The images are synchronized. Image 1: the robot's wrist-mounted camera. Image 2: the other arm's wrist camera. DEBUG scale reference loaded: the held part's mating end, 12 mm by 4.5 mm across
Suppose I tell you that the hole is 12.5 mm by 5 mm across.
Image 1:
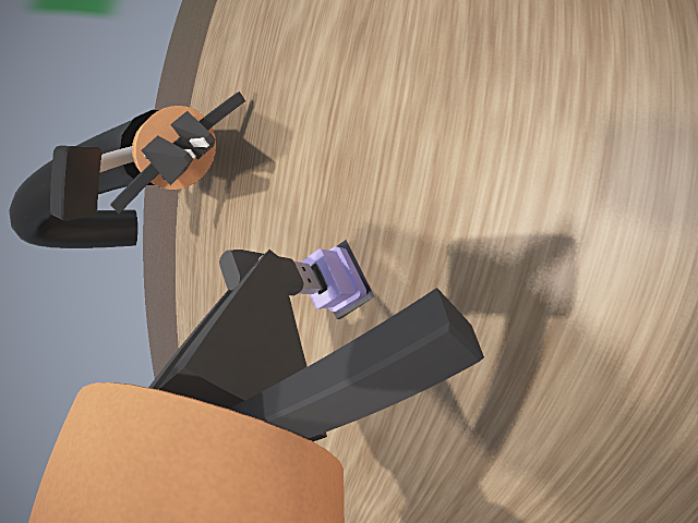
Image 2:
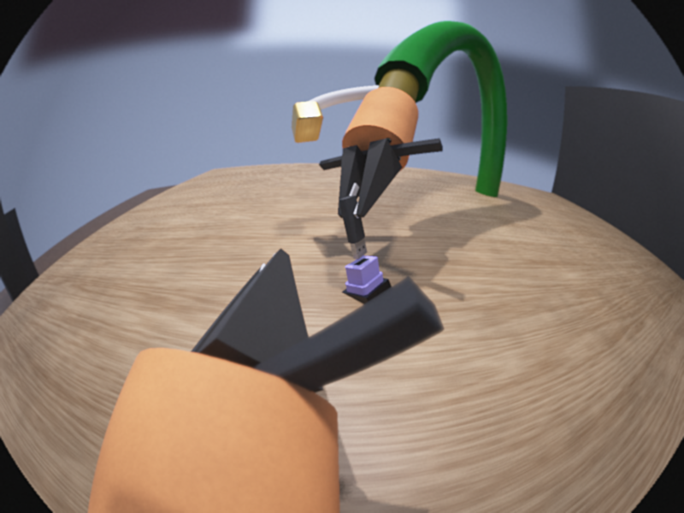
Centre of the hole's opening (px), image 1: (317, 278)
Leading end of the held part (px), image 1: (311, 278)
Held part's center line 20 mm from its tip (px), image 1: (277, 275)
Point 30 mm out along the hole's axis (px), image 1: (266, 277)
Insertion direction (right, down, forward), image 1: [0.49, 0.06, 0.87]
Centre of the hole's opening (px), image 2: (361, 261)
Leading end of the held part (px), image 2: (360, 255)
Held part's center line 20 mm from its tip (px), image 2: (354, 228)
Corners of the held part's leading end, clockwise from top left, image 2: (353, 259), (362, 252), (367, 252), (358, 259)
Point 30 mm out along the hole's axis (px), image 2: (354, 220)
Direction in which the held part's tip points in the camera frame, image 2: [0.23, 0.91, 0.35]
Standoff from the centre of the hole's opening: 4.5 mm
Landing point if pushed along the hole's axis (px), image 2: (361, 261)
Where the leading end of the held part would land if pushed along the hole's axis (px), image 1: (317, 279)
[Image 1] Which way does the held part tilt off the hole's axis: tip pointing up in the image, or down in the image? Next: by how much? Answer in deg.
3° down
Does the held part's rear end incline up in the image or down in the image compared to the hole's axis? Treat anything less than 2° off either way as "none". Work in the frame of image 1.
Up
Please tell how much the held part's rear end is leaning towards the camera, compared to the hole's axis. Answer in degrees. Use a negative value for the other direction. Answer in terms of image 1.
0
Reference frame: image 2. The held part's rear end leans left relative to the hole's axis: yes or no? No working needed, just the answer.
Yes
